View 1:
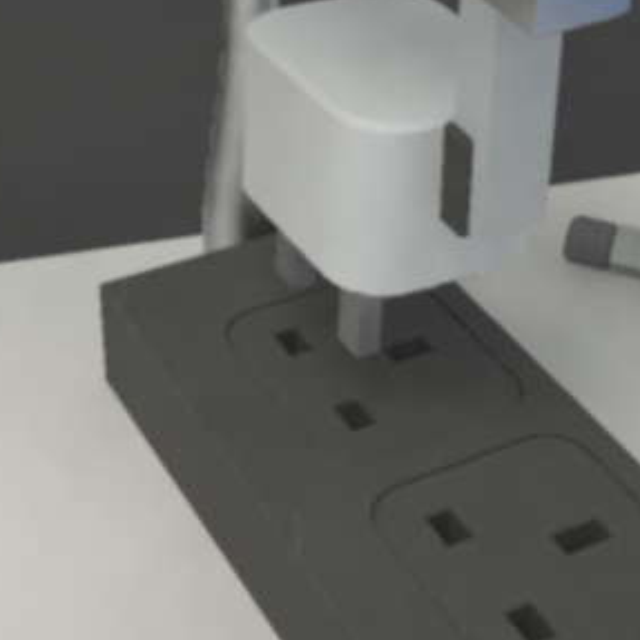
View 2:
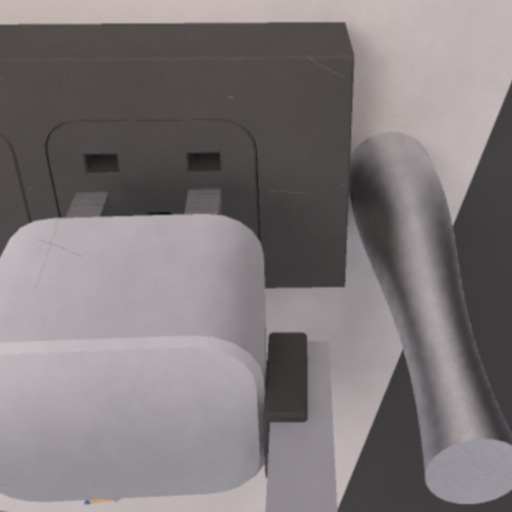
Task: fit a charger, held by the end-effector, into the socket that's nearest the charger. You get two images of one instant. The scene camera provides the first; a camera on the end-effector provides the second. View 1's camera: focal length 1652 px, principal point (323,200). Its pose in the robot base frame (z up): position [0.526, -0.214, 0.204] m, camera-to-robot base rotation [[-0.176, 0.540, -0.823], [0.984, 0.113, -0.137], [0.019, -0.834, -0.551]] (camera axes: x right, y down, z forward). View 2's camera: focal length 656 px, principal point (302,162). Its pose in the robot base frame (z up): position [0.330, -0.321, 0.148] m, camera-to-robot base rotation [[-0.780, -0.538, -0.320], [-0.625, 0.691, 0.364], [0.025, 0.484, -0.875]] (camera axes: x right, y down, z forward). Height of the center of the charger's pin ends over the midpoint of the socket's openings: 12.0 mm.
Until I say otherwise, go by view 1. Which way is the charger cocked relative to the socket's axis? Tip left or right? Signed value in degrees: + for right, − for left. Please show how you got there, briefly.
Tip at (374,298)
30 mm back along its center line: (385,145)
If it were straight, that would be at (381,149)
The difference has a component of 4.3 px right
At about 6.23 px/mm, that's 4.3 / 6.23 = 0.7 mm
Its rear end leans asin(0.7 / 30) = 1° that way, so its tip points left
So: -1
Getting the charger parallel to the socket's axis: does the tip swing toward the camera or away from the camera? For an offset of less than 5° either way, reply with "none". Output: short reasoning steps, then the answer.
If it were straight, the charger would be seen about 53° from end-on
It's seen about 56° from end-on
Its rear end leans 56 - 53 = 3° away from the camera, so its tip points toward the camera
So: none
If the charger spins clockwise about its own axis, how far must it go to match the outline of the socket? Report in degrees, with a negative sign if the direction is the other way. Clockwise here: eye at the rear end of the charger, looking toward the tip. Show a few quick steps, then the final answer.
Across its tip, its midline runs from (315,314) to (431,282)
Matched to the socket, that would run from (315,314) to (431,282)
So it's rolled about 0°
So: 0
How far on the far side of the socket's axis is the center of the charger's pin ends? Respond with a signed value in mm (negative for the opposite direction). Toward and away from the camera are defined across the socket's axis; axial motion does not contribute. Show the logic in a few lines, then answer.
View 1: tip at (374,298), socket at (371,359)
View 2: tip at (155,235), socket at (157,200)
Let g be the gap along the axis, d the offset away from view 1's camera, and s the offset to the right in view 1
s ≈ 0.0 mm
In view 1 it looks 10.4 mm out along the axis: 0.78 g + 0.63 d = 10.4
In view 2 it looks 1.7 mm across the axis (right is positive): 0.98 d - 0.19 s = 1.7
Solving: g = 11.9 mm, d = 1.7 mm
So: 1.7
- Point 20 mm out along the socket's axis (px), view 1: (375,266)
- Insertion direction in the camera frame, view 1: [-0.02, 0.83, 0.55]
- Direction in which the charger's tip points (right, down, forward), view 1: [-0.04, 0.86, 0.51]
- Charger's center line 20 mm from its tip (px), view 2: (140,303)
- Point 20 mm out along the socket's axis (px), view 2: (140,255)
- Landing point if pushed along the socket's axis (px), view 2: (164,204)
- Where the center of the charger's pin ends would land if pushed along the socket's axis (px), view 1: (372,353)
